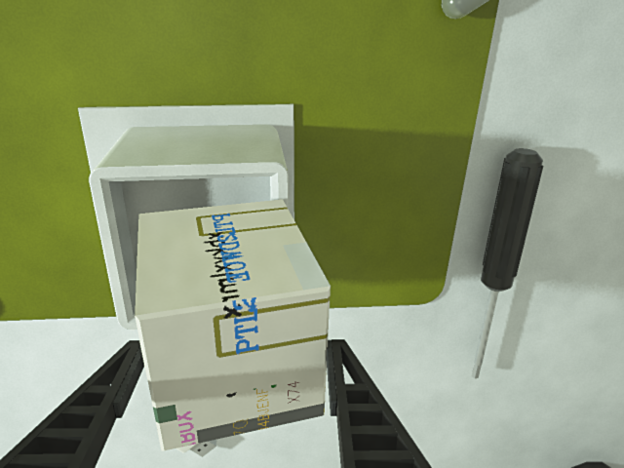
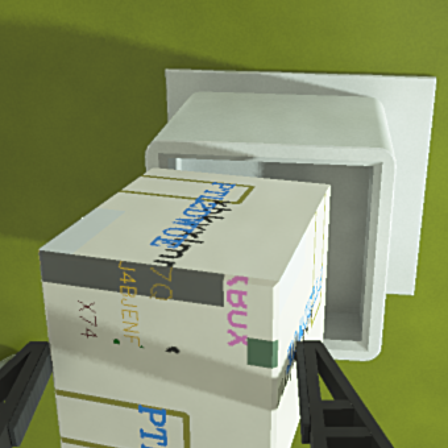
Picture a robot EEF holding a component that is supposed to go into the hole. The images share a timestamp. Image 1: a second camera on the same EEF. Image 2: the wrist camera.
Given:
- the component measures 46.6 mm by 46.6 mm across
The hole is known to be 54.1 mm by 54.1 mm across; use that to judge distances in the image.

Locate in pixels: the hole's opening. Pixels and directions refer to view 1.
[198, 251]

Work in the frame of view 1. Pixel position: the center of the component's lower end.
[218, 264]

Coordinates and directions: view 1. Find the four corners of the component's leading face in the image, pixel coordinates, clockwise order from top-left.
[142, 214], [279, 200], [280, 306], [160, 325]

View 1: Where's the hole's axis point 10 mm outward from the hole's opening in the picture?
[196, 265]

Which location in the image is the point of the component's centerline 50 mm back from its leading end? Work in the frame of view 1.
[240, 362]

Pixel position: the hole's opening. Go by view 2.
[268, 257]

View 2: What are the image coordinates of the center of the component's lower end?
[240, 258]

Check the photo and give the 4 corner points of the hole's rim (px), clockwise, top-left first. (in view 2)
[165, 160], [374, 168], [361, 345], [176, 334]

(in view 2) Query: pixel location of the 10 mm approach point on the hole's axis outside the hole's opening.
[264, 275]

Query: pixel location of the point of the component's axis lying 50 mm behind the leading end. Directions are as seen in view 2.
[166, 363]

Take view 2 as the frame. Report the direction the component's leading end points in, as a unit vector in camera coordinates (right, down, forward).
[0.24, -0.34, 0.91]

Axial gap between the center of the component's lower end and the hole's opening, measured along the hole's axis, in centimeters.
0.58 cm

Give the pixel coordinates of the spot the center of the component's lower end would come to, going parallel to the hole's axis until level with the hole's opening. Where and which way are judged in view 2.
[243, 248]

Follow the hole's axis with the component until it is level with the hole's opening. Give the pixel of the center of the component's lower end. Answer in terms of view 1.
[218, 256]

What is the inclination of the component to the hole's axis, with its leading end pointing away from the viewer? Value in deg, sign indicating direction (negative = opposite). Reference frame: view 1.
-1

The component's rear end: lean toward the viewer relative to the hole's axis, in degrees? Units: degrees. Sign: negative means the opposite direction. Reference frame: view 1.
-1

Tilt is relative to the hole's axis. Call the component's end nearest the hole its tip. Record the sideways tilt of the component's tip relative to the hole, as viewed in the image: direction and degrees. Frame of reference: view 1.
Left, 9°

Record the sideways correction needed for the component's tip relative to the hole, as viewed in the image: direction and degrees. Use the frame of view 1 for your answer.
Right, 9°

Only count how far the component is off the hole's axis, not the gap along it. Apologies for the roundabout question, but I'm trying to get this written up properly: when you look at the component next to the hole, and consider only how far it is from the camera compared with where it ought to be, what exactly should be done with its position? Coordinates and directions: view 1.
Move it closer to the camera

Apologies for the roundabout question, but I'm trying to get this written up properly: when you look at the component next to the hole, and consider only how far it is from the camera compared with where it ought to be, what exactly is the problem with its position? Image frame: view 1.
It's too far from the camera

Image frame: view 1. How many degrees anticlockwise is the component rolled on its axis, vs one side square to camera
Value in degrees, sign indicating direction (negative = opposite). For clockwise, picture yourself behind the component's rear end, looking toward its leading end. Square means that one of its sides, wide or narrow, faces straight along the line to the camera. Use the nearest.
-6

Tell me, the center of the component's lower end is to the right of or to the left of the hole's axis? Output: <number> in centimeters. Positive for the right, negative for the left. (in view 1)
0.73

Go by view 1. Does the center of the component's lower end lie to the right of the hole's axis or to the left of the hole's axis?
Right
